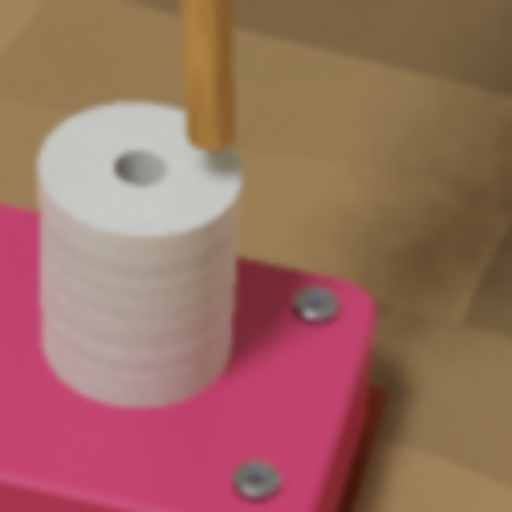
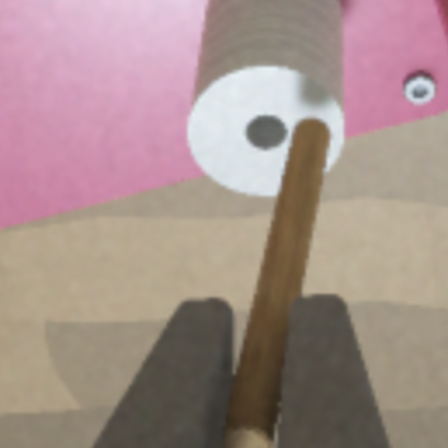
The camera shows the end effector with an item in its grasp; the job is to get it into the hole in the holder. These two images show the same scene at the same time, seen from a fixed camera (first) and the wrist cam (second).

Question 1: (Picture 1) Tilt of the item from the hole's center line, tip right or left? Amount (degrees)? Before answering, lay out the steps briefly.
Tip at [210, 140]
10 mm back along its center line: [207, 24]
If it were straight, that would be at [216, 33]
The difference has a component of 8.5 px left
At about 12.77 px/mm, that's 8.5 / 12.77 = 0.7 mm
Its rear end leans asin(0.7 / 10) = 4° that way, so its tip points right
=> Right, 4°

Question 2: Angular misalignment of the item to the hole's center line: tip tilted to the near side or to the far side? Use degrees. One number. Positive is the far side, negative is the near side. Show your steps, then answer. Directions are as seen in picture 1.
If it were straight, the item would be seen about 52° from end-on
It's seen about 60° from end-on
Its rear end leans 60 - 52 = 8° to the far side, so its tip points to the near side
=> -8

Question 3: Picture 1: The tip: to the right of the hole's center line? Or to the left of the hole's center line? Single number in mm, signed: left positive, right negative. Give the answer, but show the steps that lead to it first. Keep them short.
Tip at [210, 140], hole at [140, 168]
Gap along the axis ≈ 3.3 mm
Pushed straight in, it lands at [209, 173]
Its miss has a component of 68.7 px right
Scale that way ≈ 12.11 px/mm
Offset = 68.7 / 12.11 = 5.7 mm
=> -5.7

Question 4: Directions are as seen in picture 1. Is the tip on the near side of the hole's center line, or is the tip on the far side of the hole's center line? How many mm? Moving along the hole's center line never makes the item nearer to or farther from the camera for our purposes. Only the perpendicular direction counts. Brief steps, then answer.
Picture 1: tip at [210, 140], hole at [140, 168]
Picture 2: tip at [312, 132], hole at [266, 132]
Let g be the gap along the axis, d the offset away from picture 1's camera, and s the offset to the right in picture 1
s ≈ 5.7 mm
In picture 1 it looks 2.5 mm out along the axis: 0.78 g + 0.62 d - 0.01 s = 2.5
In picture 2 it looks -0.1 mm out along the axis: 0.66 g - 0.63 d - 0.42 s = -0.1
Solving: g = 3.4 mm, d = -0.1 mm
=> Near side, 0.1 mm
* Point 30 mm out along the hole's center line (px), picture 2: [248, 384]
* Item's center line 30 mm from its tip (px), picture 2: [261, 370]
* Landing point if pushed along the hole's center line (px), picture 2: [312, 110]

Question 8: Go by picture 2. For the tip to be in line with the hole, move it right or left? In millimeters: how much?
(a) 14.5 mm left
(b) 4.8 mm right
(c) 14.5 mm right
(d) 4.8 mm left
d

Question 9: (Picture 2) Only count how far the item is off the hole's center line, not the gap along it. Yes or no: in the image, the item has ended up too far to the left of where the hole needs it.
No
